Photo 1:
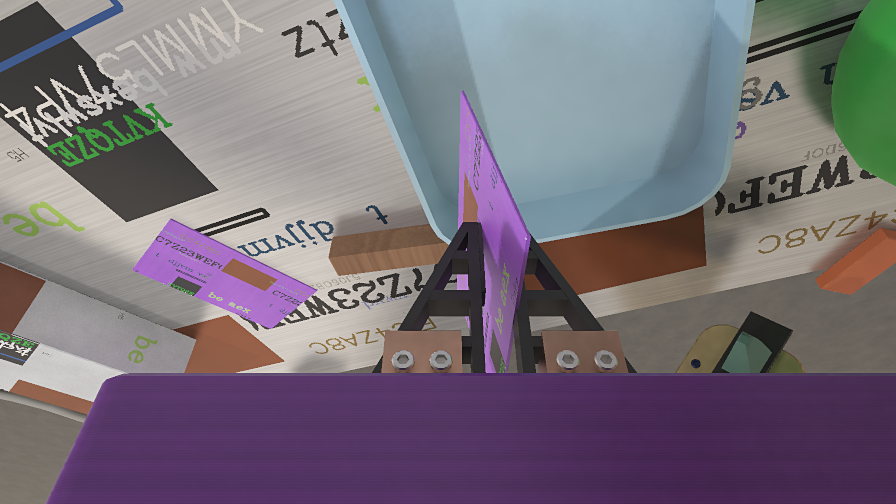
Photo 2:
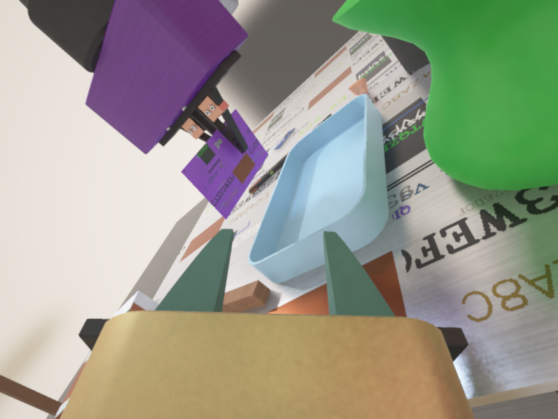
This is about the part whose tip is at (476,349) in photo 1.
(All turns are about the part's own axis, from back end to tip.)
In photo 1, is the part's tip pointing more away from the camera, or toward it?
away

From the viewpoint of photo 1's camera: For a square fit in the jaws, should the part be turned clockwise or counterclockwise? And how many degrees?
clockwise, 13.0°

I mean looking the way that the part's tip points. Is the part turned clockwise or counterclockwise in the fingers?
counterclockwise

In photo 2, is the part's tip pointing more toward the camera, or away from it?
toward

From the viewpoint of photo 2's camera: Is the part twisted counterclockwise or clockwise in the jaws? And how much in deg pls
clockwise, 13.0°
